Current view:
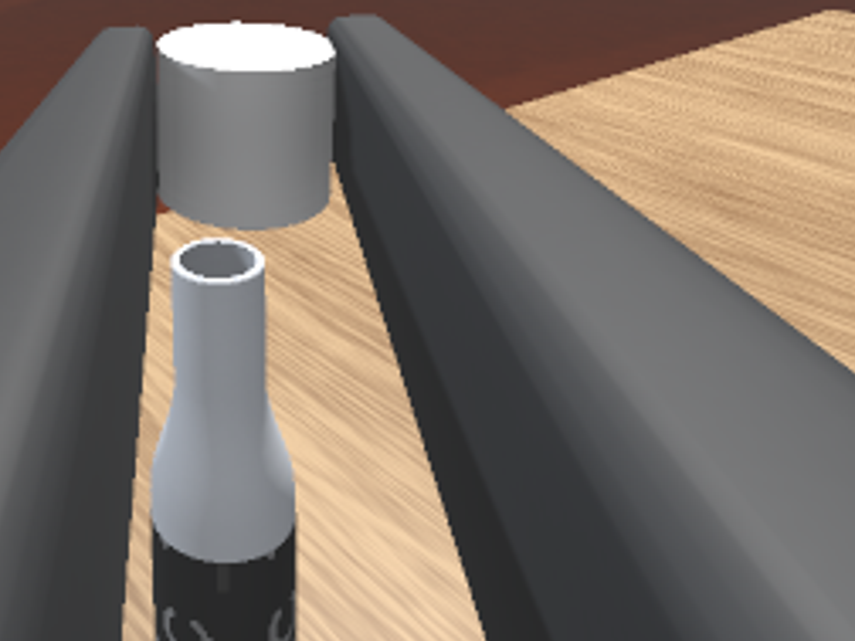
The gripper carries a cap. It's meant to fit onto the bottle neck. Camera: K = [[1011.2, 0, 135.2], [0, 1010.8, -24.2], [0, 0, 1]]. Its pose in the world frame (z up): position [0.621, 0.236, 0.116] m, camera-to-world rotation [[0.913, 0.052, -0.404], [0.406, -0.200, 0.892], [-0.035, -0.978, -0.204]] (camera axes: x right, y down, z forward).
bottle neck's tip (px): (217, 259)
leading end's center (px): (242, 192)
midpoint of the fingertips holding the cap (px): (241, 91)
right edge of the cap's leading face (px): (329, 195)
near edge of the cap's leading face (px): (244, 231)
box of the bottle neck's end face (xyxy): [171, 238, 264, 282]
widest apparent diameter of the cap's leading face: 172 px
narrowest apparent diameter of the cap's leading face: 71 px
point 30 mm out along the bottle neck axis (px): (213, 21)
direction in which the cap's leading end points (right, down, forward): [0.00, 0.98, 0.21]
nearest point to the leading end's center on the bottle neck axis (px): (214, 115)
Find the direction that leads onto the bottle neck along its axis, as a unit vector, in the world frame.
[0.00, 0.00, -1.00]
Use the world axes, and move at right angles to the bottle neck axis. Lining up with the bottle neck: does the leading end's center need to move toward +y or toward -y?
+y
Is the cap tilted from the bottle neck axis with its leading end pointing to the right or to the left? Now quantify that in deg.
left, 2°
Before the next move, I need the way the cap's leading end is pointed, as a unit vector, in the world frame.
[-0.03, -0.01, -1.00]
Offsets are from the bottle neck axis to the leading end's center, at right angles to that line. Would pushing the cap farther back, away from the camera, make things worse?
No
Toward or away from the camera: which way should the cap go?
Away from the camera
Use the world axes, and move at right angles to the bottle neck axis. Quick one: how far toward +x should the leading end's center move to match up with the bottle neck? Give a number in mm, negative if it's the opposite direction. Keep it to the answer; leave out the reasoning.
-10.0
